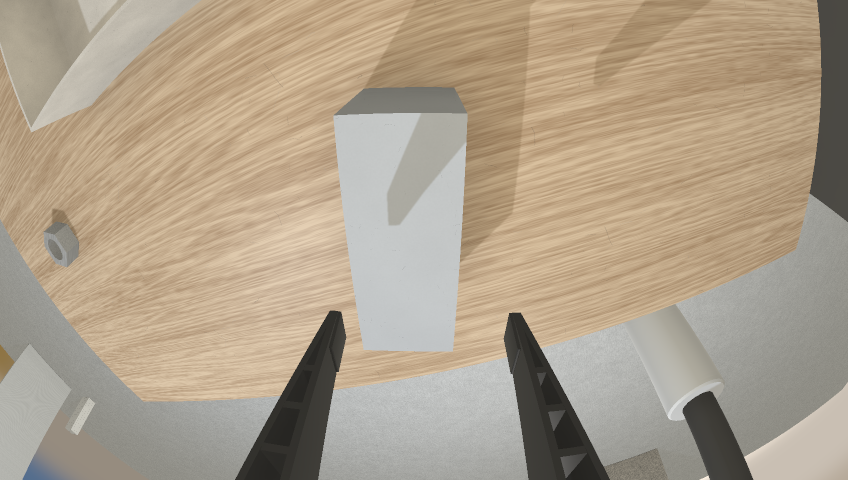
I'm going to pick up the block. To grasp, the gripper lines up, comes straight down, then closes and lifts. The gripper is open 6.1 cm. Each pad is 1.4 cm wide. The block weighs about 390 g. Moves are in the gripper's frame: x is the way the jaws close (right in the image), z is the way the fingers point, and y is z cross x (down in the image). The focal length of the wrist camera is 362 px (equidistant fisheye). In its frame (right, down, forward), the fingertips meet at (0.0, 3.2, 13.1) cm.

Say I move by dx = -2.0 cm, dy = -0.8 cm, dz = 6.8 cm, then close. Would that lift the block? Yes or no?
No

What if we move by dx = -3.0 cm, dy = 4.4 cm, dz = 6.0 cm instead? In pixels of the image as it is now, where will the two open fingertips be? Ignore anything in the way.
(322, 302) and (426, 305)

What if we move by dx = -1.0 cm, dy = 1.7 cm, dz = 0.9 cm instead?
(329, 335) and (472, 338)
